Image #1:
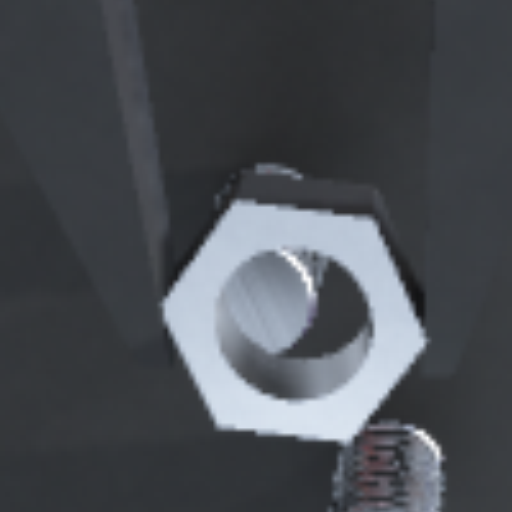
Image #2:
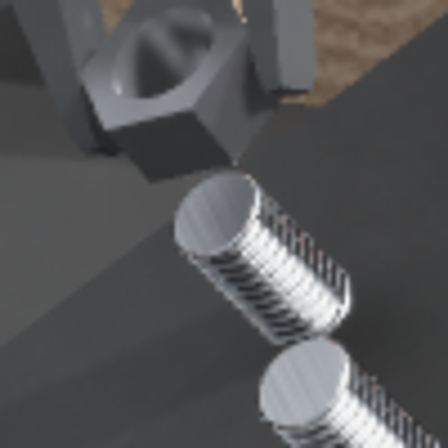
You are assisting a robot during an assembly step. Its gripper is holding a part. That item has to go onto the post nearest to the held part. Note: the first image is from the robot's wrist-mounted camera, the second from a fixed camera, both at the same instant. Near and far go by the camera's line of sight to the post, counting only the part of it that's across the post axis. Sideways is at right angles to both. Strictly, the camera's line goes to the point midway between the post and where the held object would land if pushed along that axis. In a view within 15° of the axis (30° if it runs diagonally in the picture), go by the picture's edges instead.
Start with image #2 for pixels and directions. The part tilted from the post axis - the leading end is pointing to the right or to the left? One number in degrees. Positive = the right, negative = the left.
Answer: -4
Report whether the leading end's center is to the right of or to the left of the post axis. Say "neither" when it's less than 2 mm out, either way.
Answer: Right
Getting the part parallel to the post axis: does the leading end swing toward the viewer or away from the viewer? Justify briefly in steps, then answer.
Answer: If it were straight, the part would be seen about 49° from end-on
It's seen about 52° from end-on
Its back end leans 52 - 49 = 3° away from the viewer, so its leading end points toward the viewer
Final answer: Away
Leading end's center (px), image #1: (300, 287)
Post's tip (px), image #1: (252, 301)
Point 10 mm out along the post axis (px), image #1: (239, 355)
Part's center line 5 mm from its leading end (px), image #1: (296, 309)
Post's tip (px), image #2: (214, 213)
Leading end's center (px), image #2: (209, 109)
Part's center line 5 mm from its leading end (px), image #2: (181, 76)
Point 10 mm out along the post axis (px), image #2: (158, 156)
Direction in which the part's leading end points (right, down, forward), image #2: [0.49, 0.63, 0.60]
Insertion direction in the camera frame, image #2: [0.52, 0.56, 0.65]
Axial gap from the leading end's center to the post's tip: 8.6 mm
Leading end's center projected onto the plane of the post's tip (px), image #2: (257, 158)
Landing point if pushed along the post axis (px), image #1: (309, 243)
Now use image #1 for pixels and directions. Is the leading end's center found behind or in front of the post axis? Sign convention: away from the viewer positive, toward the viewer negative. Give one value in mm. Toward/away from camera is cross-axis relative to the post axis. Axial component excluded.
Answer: -5.7
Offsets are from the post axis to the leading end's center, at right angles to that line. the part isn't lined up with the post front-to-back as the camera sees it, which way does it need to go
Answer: back, away from the camera
